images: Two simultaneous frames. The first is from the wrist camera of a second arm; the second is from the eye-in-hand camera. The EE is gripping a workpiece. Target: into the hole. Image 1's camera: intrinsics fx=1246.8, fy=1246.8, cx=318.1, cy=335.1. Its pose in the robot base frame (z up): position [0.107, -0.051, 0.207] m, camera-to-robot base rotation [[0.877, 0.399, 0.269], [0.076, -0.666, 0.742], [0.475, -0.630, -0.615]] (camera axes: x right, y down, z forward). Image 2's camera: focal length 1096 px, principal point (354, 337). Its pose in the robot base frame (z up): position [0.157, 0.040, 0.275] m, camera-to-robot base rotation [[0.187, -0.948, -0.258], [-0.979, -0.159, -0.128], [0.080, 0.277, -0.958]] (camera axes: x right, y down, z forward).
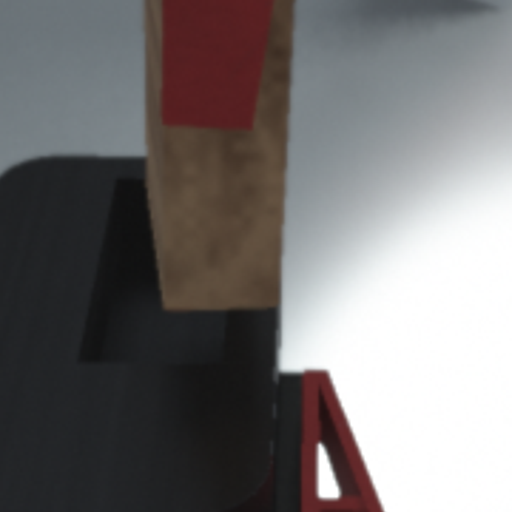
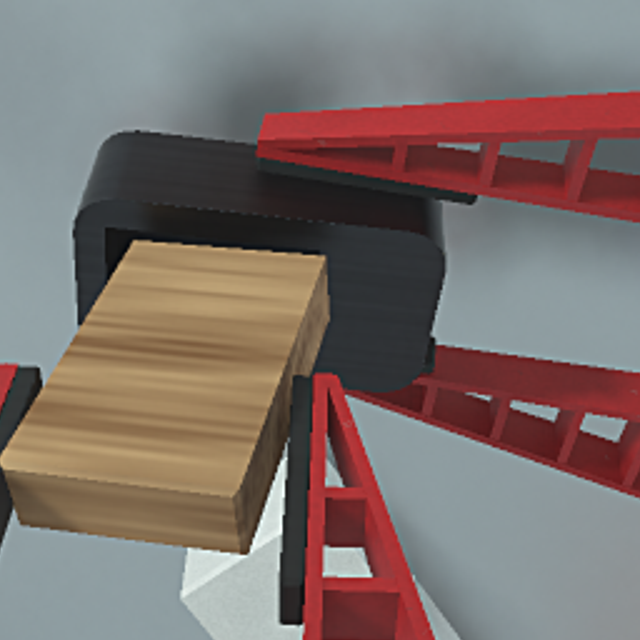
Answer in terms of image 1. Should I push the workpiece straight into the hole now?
Not yet. Tilt the workpiece's back end 4° left and 10° to the near side, pivoting on its leading end. Roll it 10° clockwise, as seen from its back end. Shift the workpiece 4 mm left and 4 mm to the far side. Then slide it straight in.
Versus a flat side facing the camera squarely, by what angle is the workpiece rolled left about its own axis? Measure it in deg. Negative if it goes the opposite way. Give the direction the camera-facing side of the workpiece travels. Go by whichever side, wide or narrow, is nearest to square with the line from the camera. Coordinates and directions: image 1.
-6
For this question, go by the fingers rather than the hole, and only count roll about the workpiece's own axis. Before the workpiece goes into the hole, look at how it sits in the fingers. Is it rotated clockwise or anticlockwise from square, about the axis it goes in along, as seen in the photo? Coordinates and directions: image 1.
It's rotated anticlockwise from square.
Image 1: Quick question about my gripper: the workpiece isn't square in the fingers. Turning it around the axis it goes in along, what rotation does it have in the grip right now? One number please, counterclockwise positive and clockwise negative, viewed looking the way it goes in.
5°
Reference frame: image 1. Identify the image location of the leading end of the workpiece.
(207, 243)
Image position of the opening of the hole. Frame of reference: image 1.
(164, 263)
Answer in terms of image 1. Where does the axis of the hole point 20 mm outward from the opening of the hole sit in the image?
(149, 80)
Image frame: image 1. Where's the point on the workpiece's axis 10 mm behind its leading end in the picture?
(208, 142)
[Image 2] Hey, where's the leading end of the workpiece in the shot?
(233, 276)
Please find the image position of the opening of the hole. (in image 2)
(210, 276)
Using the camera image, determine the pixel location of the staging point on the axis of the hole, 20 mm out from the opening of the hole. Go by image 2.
(192, 381)
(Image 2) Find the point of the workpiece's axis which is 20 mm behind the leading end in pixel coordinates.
(185, 377)
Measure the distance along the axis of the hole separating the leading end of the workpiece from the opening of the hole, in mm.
5
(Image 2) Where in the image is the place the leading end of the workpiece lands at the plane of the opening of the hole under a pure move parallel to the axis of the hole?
(237, 252)
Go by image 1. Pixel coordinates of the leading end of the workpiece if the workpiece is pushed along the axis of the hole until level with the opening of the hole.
(209, 285)
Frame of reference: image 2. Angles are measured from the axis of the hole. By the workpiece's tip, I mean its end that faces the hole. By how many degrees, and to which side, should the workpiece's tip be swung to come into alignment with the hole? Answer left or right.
11 degrees, left
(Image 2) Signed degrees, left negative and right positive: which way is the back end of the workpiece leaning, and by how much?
-11°
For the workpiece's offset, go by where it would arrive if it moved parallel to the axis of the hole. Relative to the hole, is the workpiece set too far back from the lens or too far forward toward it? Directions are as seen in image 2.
Too far forward toward the lens, 5 mm.
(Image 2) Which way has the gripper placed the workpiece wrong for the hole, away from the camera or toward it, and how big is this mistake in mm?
Toward the camera, 5 mm.
